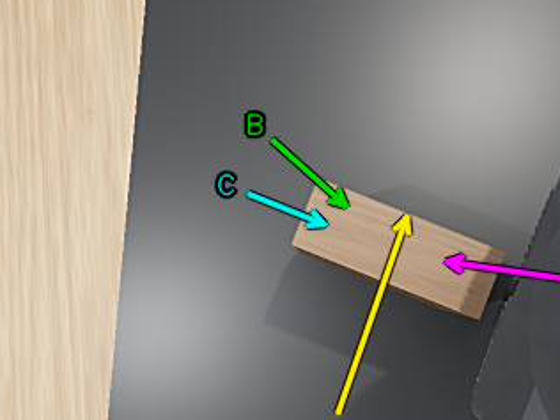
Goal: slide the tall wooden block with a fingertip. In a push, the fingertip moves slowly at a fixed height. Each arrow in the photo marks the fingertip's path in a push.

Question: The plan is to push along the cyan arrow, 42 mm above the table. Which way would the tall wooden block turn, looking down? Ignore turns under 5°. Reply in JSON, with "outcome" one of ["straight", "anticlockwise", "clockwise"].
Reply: {"outcome": "straight"}
